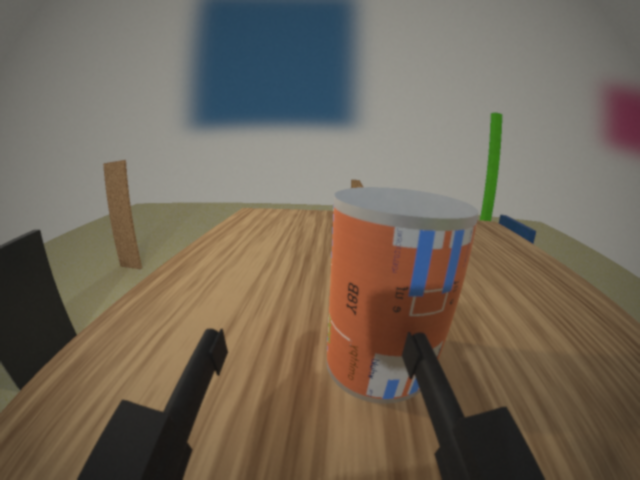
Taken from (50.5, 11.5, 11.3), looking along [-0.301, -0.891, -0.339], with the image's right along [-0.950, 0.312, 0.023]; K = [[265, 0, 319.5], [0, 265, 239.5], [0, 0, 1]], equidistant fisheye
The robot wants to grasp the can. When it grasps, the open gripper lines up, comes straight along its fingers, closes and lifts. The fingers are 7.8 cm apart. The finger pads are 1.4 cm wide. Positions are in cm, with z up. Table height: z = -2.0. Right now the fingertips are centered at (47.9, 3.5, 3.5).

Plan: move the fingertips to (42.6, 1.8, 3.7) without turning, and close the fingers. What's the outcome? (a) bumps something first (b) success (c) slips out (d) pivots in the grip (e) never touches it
b
